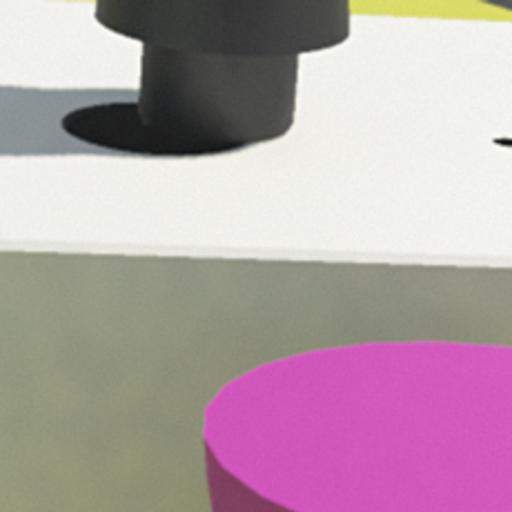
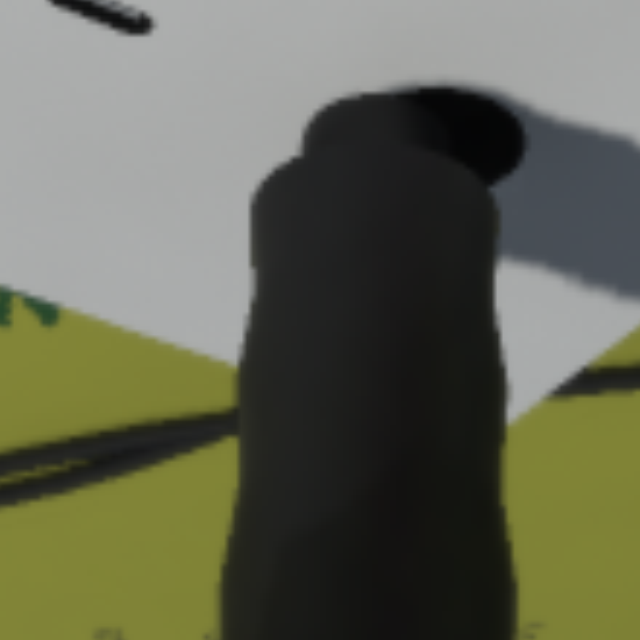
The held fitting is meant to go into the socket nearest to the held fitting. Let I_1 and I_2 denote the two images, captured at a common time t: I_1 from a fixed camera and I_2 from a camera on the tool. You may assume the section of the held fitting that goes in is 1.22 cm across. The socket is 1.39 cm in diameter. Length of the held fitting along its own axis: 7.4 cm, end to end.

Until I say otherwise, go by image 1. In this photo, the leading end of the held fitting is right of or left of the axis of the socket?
Right
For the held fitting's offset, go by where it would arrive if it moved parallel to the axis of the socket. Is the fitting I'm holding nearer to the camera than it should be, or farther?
It's farther than it should be.
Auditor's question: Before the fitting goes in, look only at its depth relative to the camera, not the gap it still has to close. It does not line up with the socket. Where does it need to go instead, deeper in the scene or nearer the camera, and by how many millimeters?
Nearer the camera, 2 mm
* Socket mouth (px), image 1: (156, 128)
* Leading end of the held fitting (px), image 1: (215, 122)
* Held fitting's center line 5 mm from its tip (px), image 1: (220, 58)
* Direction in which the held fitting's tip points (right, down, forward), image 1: [-0.08, 0.90, 0.42]
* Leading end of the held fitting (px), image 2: (375, 138)
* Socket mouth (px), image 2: (437, 144)
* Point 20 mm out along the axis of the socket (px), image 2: (440, 366)
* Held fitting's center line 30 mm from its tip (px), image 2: (369, 492)
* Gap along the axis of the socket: 0 mm
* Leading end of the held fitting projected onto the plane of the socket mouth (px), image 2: (375, 137)
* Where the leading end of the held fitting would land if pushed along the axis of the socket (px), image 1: (215, 123)
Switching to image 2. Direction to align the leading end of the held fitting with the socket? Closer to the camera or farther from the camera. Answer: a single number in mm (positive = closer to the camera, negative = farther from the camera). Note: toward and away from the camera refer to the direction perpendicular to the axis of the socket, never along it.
-1
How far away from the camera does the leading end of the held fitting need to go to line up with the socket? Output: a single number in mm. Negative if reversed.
1
